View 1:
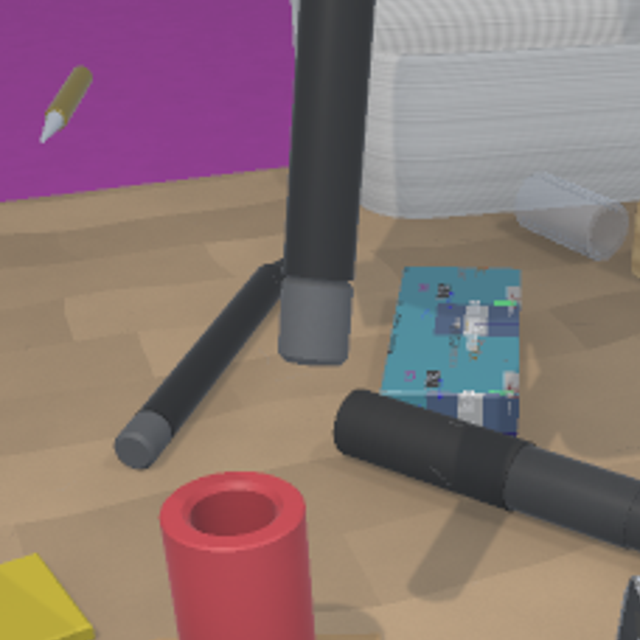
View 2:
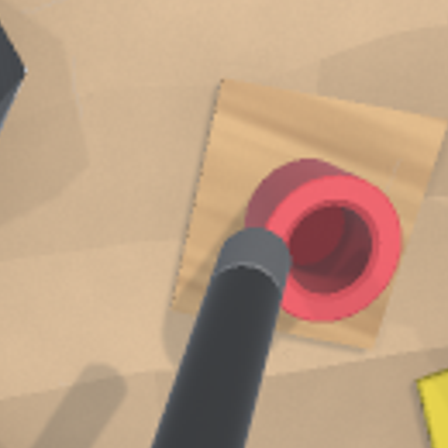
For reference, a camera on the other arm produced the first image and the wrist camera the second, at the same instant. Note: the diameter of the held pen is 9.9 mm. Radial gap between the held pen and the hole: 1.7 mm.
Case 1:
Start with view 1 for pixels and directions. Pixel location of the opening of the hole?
(232, 507)
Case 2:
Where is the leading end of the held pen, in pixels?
(312, 362)
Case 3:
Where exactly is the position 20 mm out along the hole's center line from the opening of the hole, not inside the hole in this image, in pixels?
(218, 389)
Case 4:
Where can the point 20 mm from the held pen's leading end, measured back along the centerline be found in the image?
(322, 215)
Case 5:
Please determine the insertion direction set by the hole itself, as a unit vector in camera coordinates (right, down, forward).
[-0.01, 0.79, 0.61]
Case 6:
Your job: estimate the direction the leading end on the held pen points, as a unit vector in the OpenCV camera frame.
[-0.10, 0.95, 0.29]
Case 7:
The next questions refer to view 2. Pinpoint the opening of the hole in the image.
(329, 251)
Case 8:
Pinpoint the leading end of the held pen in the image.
(255, 259)
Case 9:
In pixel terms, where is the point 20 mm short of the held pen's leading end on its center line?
(232, 335)
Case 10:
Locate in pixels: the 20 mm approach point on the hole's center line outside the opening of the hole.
(348, 272)
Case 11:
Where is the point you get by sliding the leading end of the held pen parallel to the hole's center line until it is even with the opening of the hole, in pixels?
(245, 237)
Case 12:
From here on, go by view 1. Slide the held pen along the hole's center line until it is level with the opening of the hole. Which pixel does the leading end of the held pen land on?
(322, 505)
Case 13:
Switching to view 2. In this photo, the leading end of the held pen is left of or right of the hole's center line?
Left
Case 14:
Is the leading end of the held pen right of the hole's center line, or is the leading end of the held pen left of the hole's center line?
Left
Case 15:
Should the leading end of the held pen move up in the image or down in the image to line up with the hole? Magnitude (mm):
Down, 2 mm
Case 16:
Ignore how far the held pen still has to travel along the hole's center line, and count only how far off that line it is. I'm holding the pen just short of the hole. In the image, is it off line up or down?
up
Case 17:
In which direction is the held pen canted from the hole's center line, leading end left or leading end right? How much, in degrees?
Right, 10 degrees
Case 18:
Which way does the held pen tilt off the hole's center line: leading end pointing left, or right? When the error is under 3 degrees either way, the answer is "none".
Right
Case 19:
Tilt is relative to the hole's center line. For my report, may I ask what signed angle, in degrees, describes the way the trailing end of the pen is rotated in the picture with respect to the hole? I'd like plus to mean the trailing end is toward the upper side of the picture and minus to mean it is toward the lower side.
-19°
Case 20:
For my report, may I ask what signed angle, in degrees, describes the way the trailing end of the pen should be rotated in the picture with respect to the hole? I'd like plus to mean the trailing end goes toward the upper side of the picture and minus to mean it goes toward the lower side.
+19°
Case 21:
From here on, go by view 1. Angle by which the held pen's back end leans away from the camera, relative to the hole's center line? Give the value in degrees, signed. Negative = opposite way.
19
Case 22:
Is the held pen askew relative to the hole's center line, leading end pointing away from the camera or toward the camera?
Toward
